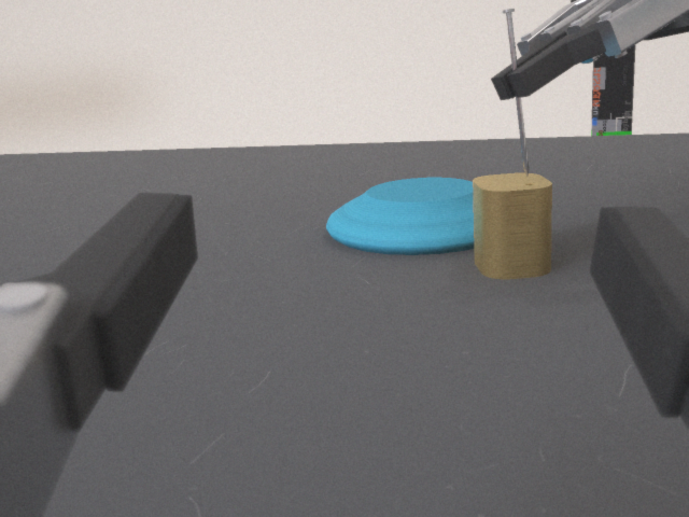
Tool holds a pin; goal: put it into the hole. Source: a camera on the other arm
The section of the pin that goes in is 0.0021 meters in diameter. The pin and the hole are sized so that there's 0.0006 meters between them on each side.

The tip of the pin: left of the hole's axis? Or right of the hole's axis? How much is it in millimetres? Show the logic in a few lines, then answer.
Tip at [527, 177], hole at [530, 184]
Gap along the axis ≈ 2.5 mm
Pushed straight in, it lands at [527, 183]
Its miss has a component of 2.8 px left
Scale that way ≈ 2.57 px/mm
Offset = 2.8 / 2.57 = 1.1 mm
Answer: left, 1.1 mm
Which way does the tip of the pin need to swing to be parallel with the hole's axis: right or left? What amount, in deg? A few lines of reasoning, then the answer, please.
Tip at [527, 177]
50 mm back along its center line: [512, 49]
If it were straight, that would be at [527, 47]
The difference has a component of 14.8 px left
At about 2.68 px/mm, that's 14.8 / 2.68 = 5.5 mm
Its top leans asin(5.5 / 50) = 6° that way, so its tip points right
Answer: left, 6 deg
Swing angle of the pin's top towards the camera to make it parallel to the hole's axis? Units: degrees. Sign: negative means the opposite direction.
+5
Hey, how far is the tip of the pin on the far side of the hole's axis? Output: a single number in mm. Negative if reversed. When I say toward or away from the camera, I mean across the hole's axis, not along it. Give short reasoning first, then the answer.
Tip at [527, 177], hole at [530, 184]
Gap along the axis ≈ 2.5 mm
Pushed straight in, it lands at [527, 183]
Its miss has a component of 1.2 px away from the camera
Scale that way ≈ 0.54 px/mm
Offset = 1.2 / 0.54 = 2.2 mm
Answer: +2.2
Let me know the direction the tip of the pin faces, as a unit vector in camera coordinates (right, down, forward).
[0.16, 0.97, 0.19]
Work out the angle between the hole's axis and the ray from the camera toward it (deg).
78 deg
